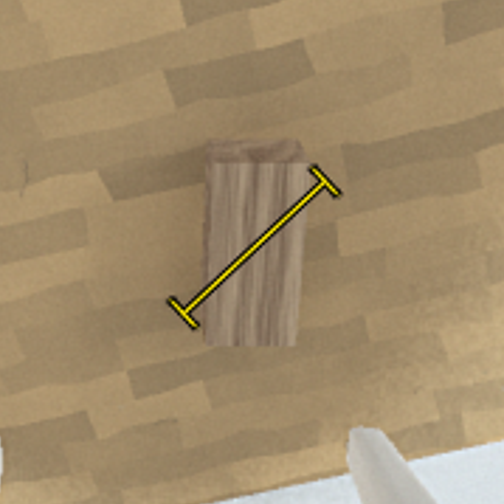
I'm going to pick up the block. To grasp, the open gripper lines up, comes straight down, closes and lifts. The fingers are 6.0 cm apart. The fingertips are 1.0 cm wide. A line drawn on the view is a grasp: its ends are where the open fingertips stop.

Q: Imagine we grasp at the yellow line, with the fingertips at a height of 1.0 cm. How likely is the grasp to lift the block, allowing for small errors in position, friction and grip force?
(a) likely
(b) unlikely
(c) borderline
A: a
